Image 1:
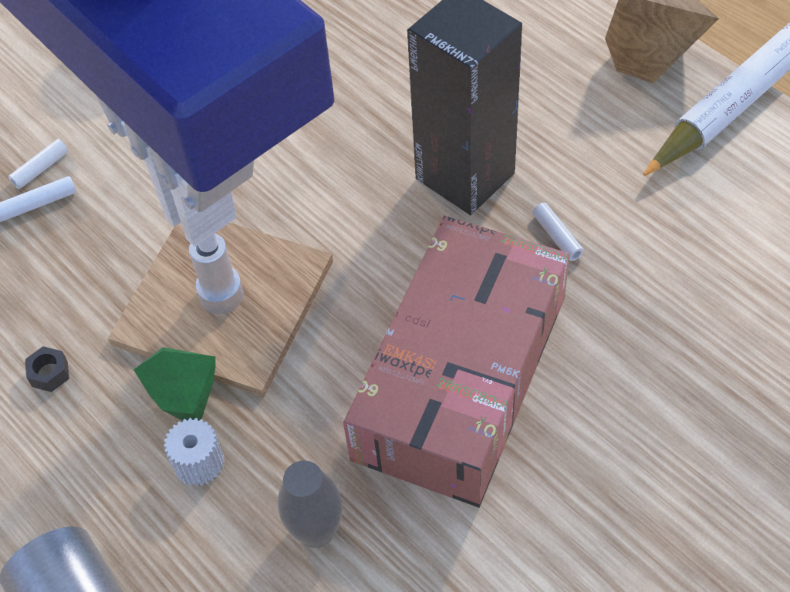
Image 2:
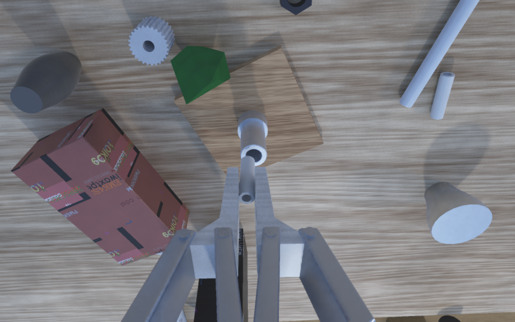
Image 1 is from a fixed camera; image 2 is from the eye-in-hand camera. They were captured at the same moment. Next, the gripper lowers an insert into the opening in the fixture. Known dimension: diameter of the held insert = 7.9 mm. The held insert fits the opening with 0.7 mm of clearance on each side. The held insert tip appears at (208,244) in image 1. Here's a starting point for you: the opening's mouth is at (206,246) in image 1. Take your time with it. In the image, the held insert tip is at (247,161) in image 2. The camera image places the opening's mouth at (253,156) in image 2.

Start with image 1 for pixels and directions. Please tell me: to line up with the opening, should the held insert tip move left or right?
Left
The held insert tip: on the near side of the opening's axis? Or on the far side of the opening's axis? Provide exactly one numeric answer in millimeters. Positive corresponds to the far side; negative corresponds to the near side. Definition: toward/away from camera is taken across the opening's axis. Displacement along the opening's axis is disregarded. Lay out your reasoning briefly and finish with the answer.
Image 1: tip at (208,244), opening at (206,246)
Image 2: tip at (247,161), opening at (253,156)
Let g be the gap along the axis, d the offset away from image 1's camera, and s the offset to the right in image 1
s ≈ 0.8 mm
In image 1 it looks 1.0 mm out along the axis: 0.6 g + 0.8 d = 1.0
In image 2 it looks -3.4 mm across the axis (right is positive): 0.9 d - 0.43 s = -3.4
Solving: g = 6.2 mm, d = -3.4 mm
So: -3.4
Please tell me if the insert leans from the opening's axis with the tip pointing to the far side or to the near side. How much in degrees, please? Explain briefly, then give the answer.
If it were straight, the insert would be seen about 37° from end-on
It's seen about 35° from end-on
Its rear end leans 37 - 35 = 2° to the near side, so its tip points to the far side
So: Far side, 2°
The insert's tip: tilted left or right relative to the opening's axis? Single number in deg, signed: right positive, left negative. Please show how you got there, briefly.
Tip at (208,244)
10 mm back along its center line: (204,230)
If it were straight, that would be at (203,229)
The difference has a component of 0.3 px right
At about 2.52 px/mm, that's 0.3 / 2.52 = 0.1 mm
Its rear end leans asin(0.1 / 10) = 1° that way, so its tip points left
So: -1
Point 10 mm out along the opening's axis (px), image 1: (202,232)
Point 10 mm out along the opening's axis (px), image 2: (254,166)
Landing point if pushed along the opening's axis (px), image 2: (247,155)
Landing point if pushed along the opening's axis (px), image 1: (210,252)
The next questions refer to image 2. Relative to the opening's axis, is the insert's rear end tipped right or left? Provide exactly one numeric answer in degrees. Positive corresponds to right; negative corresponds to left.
-2
